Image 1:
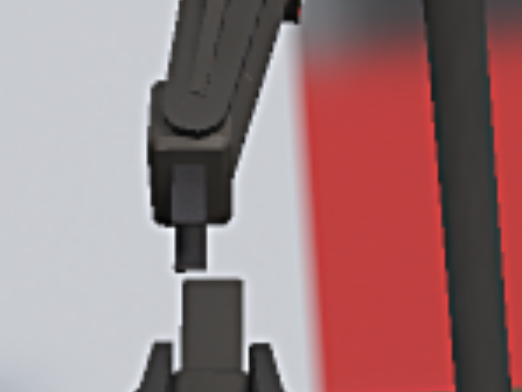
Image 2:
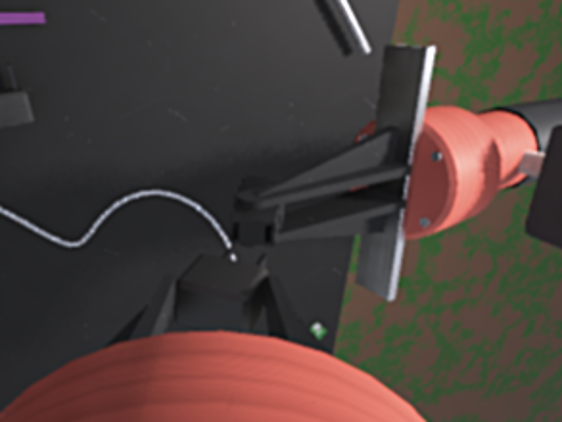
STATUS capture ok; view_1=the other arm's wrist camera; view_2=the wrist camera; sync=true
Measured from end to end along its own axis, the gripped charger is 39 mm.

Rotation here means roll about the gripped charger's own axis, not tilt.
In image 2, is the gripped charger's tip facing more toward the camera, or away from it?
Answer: away
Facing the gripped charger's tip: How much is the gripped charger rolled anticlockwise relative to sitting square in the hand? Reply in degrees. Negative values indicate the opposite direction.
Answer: -0.4
